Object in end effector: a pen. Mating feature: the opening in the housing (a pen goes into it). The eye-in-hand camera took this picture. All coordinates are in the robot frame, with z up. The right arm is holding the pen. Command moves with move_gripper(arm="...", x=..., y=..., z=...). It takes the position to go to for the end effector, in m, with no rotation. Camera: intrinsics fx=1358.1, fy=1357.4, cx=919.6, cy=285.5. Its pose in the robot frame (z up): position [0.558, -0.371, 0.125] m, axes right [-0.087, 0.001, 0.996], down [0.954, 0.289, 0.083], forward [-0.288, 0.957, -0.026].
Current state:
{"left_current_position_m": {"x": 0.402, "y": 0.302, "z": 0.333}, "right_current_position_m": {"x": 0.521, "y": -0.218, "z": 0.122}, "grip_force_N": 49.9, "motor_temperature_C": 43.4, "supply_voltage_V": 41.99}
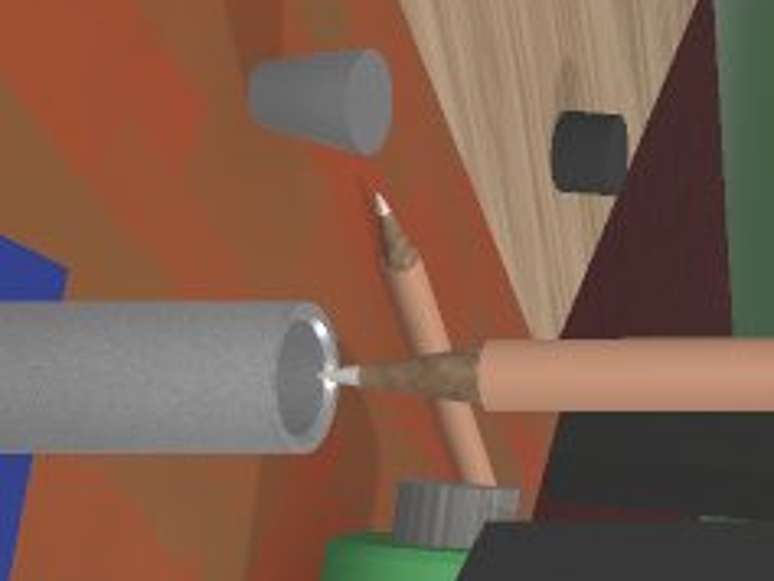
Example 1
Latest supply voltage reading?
41.99 V
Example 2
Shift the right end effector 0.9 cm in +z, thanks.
move_gripper(arm="right", x=0.521, y=-0.218, z=0.131)
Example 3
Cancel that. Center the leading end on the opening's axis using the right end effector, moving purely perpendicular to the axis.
move_gripper(arm="right", x=0.521, y=-0.218, z=0.122)
